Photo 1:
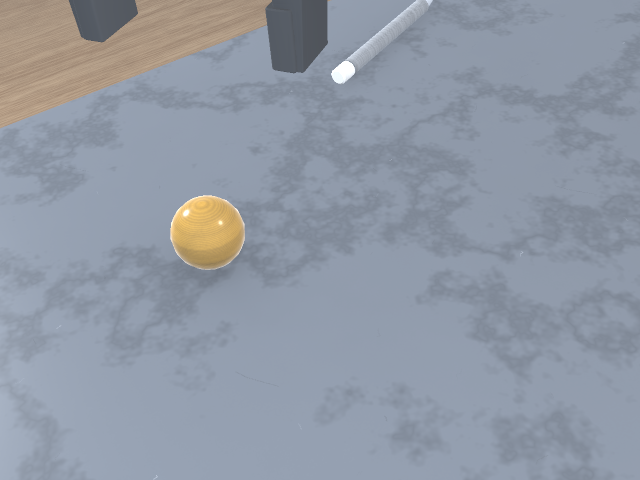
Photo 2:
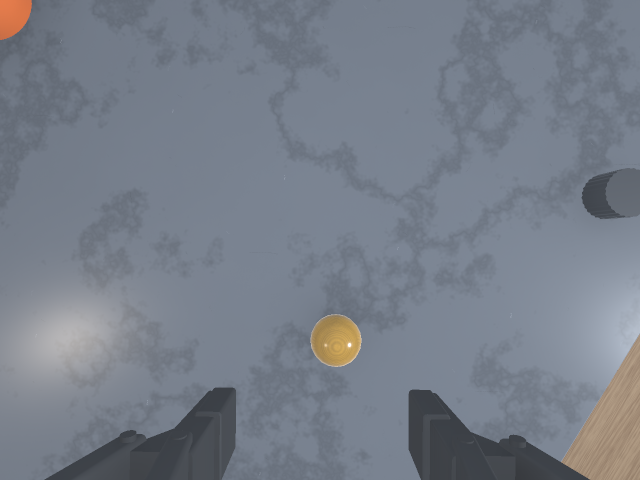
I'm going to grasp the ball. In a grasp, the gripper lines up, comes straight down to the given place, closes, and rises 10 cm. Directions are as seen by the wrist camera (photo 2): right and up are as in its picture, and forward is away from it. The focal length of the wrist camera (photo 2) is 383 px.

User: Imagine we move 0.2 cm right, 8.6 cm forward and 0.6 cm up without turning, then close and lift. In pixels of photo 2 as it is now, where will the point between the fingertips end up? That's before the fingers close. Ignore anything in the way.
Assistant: (325, 344)

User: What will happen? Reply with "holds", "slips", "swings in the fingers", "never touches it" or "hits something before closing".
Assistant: holds

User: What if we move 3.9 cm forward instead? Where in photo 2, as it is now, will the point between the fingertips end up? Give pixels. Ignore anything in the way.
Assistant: (321, 382)

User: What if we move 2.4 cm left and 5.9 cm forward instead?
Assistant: (279, 369)

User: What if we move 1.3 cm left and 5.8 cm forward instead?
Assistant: (297, 370)

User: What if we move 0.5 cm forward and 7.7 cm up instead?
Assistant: (321, 228)
